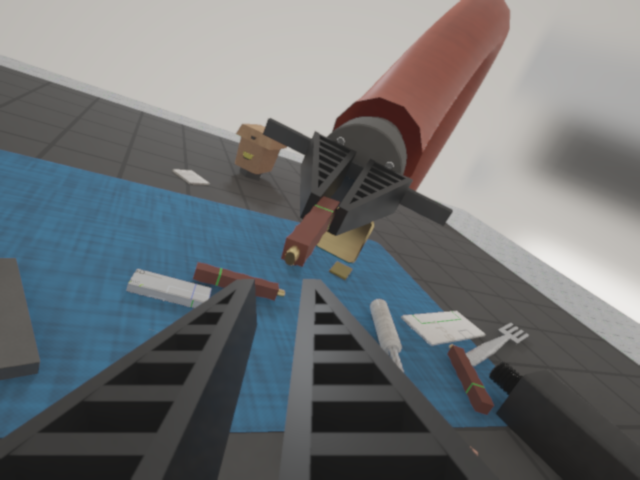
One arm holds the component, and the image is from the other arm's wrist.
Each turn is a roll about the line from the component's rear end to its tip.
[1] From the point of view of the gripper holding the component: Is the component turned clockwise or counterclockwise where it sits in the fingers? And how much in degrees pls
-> clockwise, 8°

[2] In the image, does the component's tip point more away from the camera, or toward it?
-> toward

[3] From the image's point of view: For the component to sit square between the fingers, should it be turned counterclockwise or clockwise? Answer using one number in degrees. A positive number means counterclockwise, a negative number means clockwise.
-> -8
